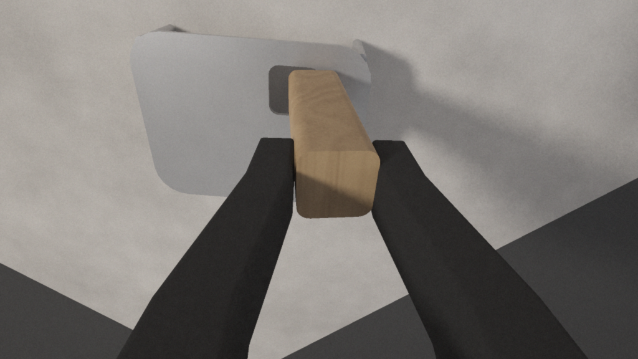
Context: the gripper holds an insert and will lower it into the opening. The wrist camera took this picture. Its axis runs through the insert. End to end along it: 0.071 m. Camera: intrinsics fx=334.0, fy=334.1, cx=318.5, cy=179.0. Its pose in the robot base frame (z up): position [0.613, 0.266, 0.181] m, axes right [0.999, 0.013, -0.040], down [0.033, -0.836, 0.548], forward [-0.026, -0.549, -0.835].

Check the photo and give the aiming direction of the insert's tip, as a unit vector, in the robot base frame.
[-0.14, 0.01, -0.99]

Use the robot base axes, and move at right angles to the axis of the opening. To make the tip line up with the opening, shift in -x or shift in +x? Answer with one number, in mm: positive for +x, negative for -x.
-8.8

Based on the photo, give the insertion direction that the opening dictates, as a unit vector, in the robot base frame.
[0.00, 0.00, -1.00]

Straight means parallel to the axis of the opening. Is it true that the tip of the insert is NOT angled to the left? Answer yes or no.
no

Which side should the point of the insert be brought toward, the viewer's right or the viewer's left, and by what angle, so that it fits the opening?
The viewer's right, 8.2°

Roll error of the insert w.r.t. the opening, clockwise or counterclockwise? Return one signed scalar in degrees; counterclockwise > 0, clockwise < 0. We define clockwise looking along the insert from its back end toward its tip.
1.5

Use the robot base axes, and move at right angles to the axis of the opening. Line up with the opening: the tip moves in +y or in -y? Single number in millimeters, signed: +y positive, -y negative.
0.0
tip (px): (313, 94)
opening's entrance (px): (293, 92)
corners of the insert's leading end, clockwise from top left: (288, 69), (339, 70), (335, 117), (288, 117)
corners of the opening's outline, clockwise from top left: (268, 64), (320, 68), (317, 117), (269, 114)
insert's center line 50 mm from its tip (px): (327, 149)
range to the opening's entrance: 15.6 cm
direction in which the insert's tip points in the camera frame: [-0.10, -0.56, 0.82]
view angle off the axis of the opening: 19.7°
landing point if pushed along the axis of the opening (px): (313, 92)
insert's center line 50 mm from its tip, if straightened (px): (304, 147)
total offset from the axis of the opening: 8.8 mm
